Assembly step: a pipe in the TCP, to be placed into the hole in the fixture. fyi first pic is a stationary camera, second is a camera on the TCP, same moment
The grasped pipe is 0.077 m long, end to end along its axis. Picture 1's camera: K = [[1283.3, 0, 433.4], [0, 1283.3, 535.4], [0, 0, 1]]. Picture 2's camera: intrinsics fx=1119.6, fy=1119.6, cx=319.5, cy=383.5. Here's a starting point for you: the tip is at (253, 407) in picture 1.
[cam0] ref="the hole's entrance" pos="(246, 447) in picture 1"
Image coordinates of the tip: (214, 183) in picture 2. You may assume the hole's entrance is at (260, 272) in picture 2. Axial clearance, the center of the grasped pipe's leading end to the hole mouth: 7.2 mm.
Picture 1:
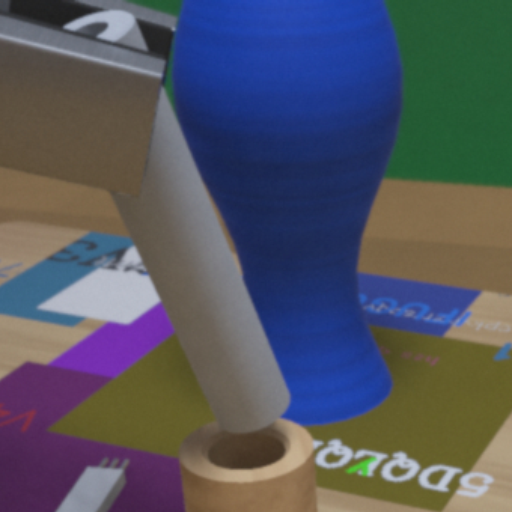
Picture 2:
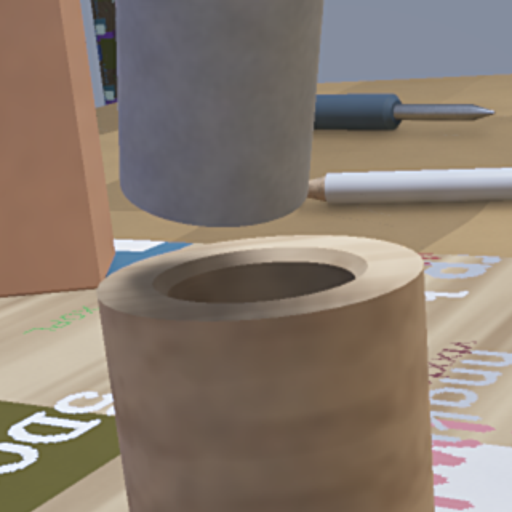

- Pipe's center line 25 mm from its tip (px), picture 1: (207, 304)
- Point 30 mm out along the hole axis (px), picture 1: (233, 306)
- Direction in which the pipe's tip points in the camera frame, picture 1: [0.24, 0.69, 0.68]
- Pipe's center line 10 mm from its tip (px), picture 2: (218, 62)
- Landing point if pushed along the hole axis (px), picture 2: (224, 269)
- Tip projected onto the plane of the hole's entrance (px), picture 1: (256, 439)
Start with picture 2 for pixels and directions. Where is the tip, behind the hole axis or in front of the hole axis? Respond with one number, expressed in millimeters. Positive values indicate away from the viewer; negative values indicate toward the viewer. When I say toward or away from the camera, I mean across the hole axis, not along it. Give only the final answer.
2.2
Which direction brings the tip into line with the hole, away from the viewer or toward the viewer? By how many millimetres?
2.2 mm toward
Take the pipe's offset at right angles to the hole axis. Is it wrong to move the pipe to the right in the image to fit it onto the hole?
No
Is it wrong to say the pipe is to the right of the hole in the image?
Yes
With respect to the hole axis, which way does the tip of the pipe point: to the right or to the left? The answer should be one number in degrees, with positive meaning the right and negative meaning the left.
-7
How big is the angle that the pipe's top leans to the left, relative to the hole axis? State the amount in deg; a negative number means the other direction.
-7
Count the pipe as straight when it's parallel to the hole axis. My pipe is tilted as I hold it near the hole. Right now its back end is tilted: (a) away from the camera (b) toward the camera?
b
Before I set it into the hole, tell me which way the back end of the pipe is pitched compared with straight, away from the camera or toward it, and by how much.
Toward the camera by 16°
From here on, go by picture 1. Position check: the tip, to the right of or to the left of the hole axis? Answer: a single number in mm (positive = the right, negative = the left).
2.1
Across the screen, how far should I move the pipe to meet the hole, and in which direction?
2.1 mm to the left
